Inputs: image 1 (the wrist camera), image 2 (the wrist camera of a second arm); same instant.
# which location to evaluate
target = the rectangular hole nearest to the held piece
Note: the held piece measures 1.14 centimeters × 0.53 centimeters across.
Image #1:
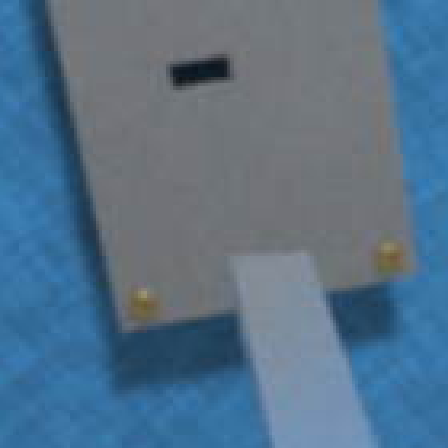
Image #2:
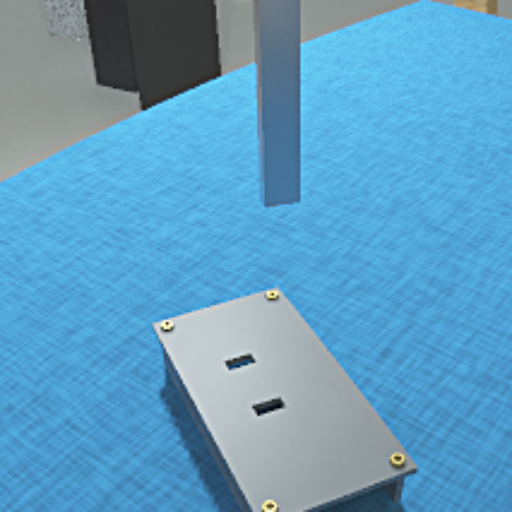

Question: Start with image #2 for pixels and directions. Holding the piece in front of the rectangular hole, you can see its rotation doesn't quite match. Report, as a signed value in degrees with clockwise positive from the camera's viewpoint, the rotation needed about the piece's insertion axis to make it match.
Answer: -8.3 degrees
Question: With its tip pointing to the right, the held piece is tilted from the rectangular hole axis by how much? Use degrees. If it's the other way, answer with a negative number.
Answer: -1.0
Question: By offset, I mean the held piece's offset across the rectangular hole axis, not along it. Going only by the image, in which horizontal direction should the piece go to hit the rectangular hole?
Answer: Leftward
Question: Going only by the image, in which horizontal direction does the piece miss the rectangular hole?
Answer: Rightward
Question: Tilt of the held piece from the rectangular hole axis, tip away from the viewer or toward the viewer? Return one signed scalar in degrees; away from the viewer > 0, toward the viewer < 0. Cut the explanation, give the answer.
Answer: -0.5
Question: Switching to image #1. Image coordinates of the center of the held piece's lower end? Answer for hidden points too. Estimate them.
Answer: [269, 268]
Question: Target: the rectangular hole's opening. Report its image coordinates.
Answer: [200, 74]
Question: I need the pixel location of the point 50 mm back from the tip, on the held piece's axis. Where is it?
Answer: [317, 441]
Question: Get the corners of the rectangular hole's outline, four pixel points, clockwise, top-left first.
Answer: [167, 66], [228, 55], [233, 82], [173, 93]
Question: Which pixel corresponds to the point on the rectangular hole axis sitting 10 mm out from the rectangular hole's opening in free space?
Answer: [203, 90]
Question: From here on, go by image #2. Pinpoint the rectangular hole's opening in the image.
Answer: [268, 406]
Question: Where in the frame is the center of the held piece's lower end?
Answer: [279, 202]
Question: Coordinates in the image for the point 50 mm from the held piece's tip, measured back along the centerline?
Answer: [277, 46]
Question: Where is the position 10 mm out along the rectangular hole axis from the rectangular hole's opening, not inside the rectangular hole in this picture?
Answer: [268, 387]
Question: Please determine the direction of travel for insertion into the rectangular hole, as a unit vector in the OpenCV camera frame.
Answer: [0.09, 0.69, 0.72]
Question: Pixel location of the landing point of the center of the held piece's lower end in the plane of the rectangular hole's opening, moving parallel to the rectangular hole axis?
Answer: [282, 406]
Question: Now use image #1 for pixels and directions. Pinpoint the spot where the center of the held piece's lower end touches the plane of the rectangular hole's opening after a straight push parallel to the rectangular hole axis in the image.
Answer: [227, 82]
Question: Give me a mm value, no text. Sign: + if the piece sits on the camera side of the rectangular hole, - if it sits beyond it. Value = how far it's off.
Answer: -3
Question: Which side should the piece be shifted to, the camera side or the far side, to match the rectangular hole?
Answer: The camera side, 3 mm.
